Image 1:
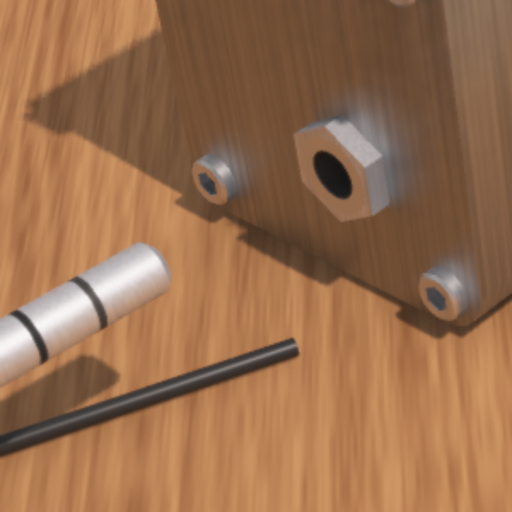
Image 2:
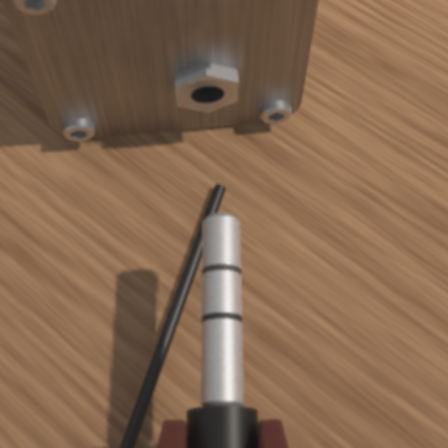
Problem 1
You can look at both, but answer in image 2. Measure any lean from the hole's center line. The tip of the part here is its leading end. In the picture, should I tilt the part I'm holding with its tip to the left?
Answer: Yes
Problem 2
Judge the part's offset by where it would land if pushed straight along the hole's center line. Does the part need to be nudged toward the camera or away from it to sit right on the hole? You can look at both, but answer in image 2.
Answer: Away from it
